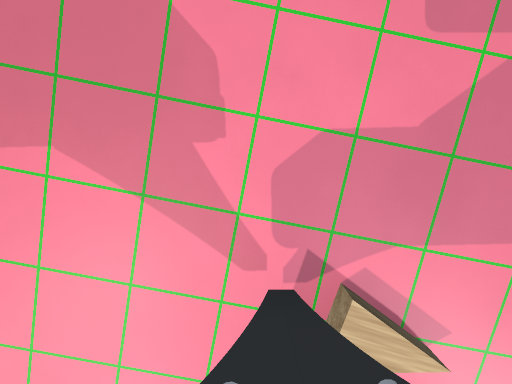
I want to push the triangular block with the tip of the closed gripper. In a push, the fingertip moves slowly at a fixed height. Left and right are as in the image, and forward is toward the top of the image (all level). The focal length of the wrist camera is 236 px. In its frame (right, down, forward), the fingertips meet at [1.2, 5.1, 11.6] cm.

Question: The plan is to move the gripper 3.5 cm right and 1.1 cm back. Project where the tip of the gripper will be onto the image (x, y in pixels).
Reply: [351, 317]

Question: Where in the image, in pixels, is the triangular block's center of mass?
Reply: [368, 337]

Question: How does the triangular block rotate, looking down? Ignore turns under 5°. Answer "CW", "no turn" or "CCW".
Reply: CW
